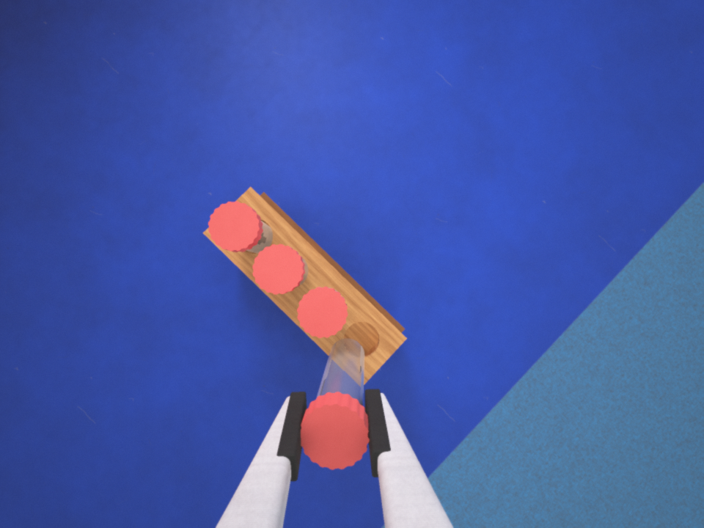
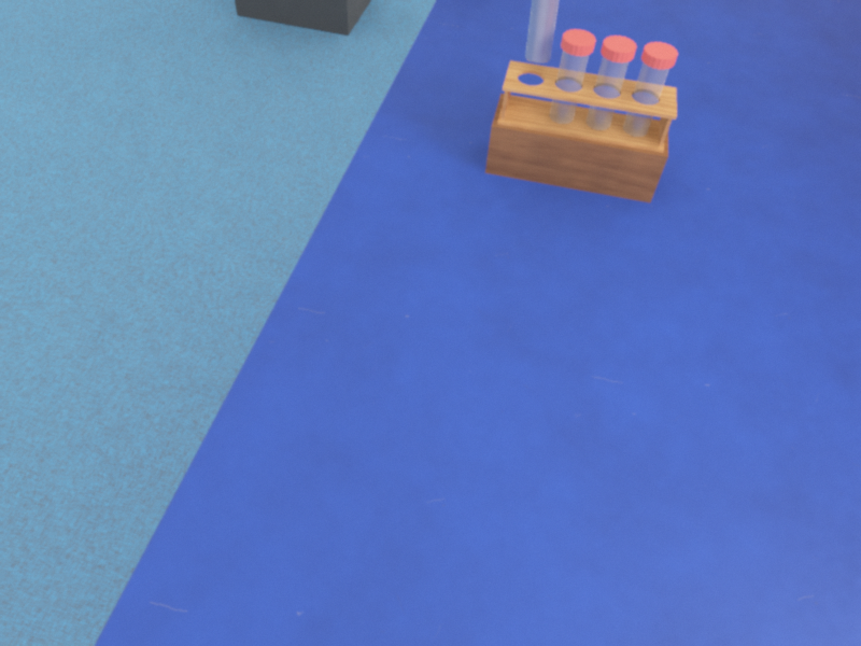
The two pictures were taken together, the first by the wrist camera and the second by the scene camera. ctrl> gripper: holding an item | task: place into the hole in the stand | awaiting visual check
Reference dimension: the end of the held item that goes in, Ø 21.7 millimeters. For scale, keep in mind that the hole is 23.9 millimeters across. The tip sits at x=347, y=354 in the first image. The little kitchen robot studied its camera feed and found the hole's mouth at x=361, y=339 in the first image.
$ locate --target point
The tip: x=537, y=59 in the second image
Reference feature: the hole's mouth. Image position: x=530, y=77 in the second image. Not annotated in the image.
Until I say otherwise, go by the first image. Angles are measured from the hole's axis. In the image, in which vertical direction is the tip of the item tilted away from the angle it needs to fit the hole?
Up
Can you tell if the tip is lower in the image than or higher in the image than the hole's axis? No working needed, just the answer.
lower
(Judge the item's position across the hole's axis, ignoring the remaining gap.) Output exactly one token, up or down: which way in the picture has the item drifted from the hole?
down
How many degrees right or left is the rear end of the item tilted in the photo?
5° left.
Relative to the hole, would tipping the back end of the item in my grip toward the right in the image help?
Yes
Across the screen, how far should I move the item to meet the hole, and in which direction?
10 mm to the right
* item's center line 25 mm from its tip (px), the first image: x=344, y=373
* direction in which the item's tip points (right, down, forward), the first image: [0.05, -0.10, 0.99]
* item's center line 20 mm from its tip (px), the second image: x=540, y=35
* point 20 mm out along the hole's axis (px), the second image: x=534, y=56
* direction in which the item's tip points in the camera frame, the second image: [-0.04, 0.76, 0.64]
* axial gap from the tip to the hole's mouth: 12 mm
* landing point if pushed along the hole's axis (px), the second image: x=535, y=71
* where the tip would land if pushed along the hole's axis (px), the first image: x=346, y=350
